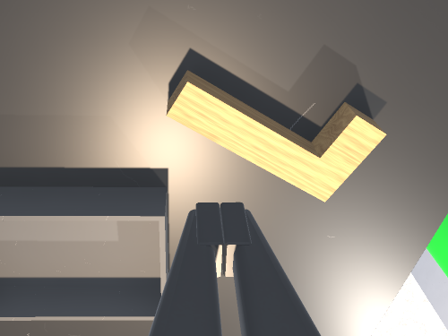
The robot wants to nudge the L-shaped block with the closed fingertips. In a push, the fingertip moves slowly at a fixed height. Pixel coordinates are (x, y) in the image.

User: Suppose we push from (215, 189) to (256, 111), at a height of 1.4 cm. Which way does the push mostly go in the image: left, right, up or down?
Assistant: up

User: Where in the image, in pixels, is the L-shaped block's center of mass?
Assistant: (278, 138)

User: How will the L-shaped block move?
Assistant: It slides, and turns clockwise by about 30° (seen from above).
